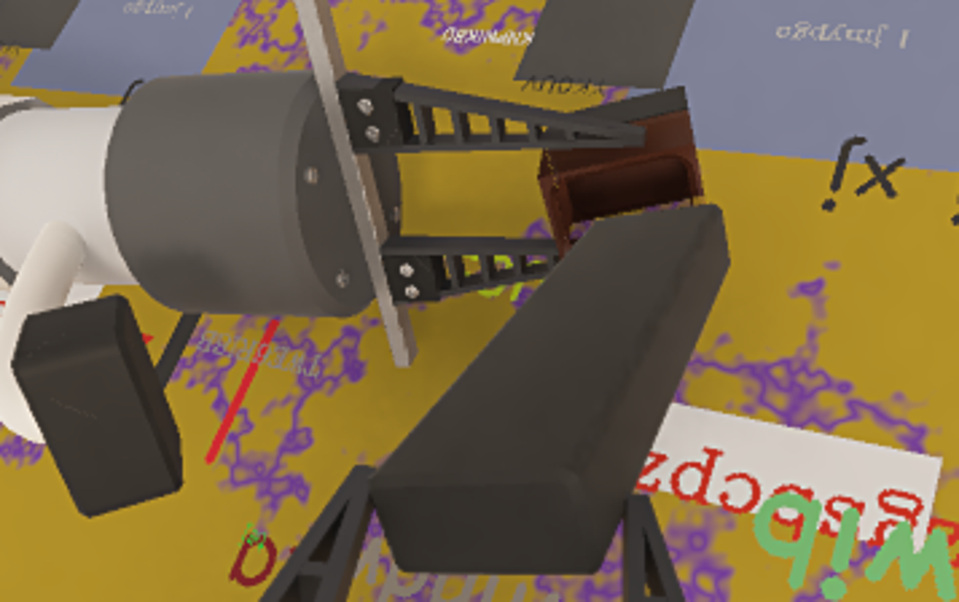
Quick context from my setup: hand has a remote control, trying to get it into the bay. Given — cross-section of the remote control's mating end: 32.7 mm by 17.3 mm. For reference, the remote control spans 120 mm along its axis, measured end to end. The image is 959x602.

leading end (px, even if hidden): [661, 243]
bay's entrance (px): [626, 208]
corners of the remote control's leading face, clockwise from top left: [598, 223], [717, 206], [726, 264], [610, 278]
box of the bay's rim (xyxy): [557, 161, 694, 252]
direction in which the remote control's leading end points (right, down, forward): [0.29, -0.45, 0.84]
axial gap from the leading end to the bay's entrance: 34.4 mm
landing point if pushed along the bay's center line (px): [656, 187]

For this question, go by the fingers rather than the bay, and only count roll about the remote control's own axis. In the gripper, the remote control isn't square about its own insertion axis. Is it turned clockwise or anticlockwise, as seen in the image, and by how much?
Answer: anticlockwise, 20°

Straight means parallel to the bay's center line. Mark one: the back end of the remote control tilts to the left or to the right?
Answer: left

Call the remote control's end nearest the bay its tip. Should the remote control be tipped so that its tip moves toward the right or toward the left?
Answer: Its tip should move toward the left.

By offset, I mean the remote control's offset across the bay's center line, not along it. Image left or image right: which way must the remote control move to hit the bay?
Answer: Image left

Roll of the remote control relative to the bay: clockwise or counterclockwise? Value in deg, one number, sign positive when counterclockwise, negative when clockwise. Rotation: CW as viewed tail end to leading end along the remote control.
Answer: 0

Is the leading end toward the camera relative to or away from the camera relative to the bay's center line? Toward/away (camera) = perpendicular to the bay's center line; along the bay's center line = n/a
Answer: toward

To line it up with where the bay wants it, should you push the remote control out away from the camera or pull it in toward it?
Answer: Push out

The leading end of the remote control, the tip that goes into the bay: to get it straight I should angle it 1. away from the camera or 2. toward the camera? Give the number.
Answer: 2

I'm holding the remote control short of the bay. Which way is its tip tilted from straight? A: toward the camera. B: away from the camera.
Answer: B

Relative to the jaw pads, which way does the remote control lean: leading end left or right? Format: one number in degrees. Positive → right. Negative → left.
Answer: 15
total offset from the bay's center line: 10.5 mm
